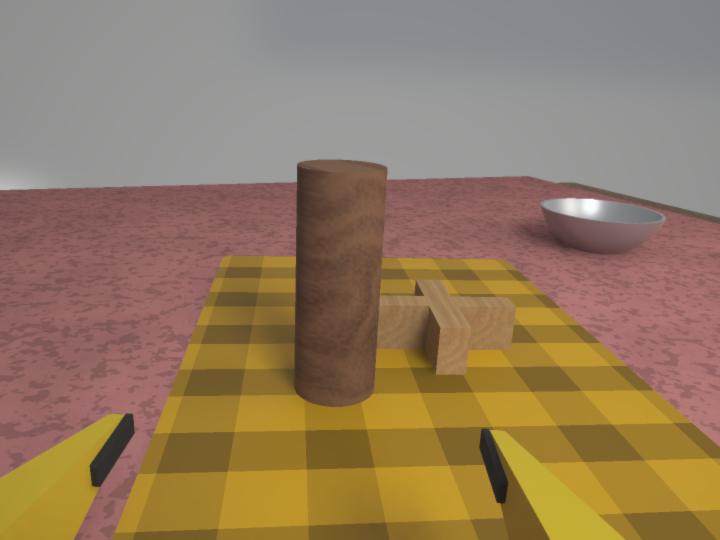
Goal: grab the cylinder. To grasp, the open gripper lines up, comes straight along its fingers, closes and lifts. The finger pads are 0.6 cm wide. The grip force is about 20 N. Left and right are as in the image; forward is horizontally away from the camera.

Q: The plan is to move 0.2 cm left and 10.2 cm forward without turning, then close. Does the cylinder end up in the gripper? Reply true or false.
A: false

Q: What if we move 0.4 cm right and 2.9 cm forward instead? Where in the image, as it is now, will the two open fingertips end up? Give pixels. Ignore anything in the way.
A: (180, 370) and (472, 383)

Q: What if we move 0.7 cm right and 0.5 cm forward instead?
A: (166, 412) and (500, 426)
